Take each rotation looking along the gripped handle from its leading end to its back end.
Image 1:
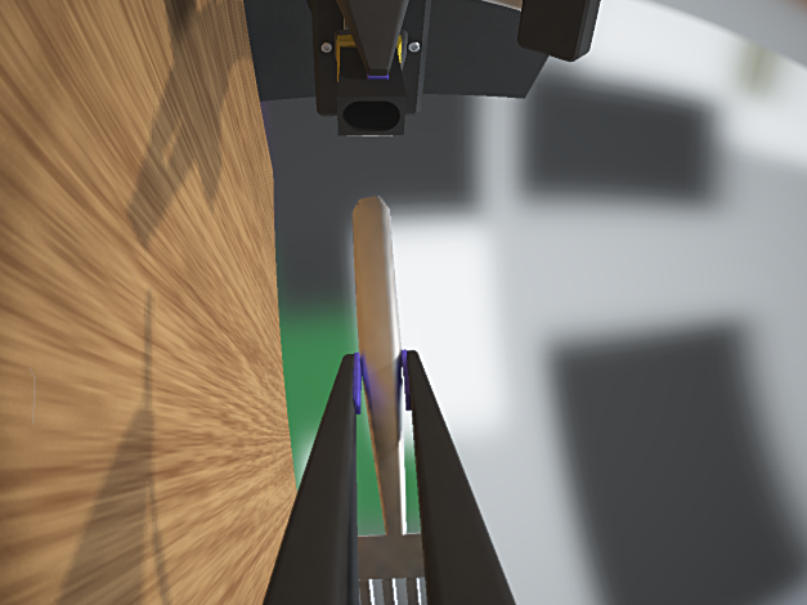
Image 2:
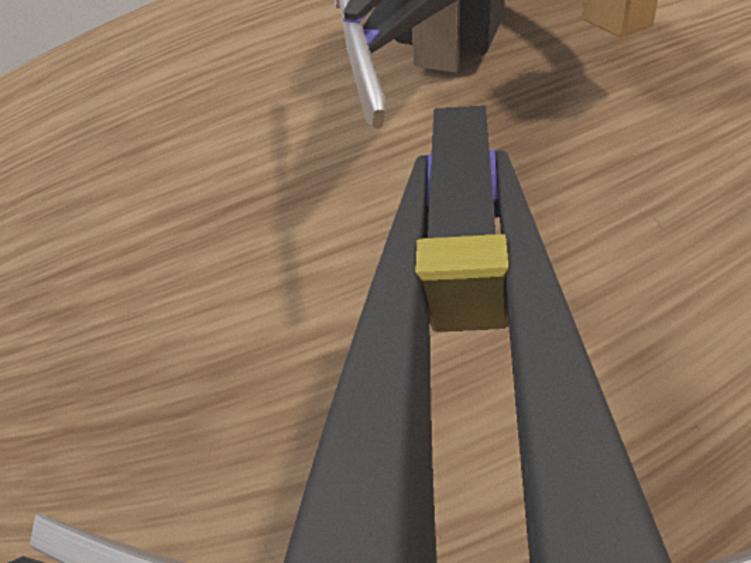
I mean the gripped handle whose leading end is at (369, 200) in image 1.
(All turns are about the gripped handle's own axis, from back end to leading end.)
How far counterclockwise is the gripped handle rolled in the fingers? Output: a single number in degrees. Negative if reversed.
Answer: -10
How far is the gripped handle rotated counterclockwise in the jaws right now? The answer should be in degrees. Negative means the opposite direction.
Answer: -10
